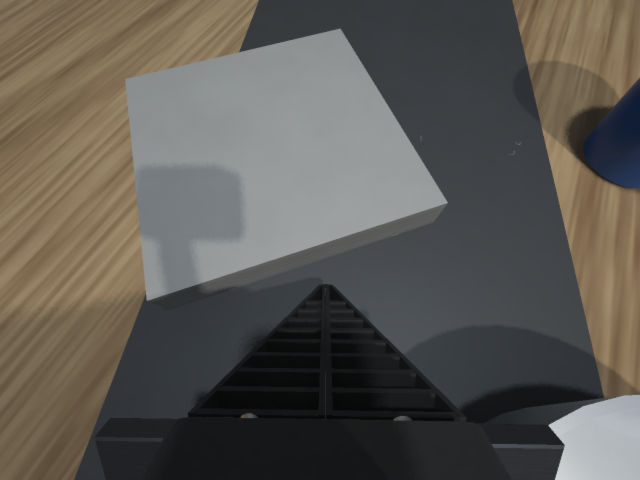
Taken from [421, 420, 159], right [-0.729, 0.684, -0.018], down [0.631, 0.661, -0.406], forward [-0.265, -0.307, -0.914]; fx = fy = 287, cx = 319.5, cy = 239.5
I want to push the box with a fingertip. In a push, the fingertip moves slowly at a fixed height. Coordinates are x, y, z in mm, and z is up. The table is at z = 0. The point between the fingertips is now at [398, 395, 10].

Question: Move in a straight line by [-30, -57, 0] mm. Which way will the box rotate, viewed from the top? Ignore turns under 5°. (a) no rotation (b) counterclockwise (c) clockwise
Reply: a

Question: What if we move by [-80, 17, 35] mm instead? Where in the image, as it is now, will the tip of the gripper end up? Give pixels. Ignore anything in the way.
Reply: [476, 187]
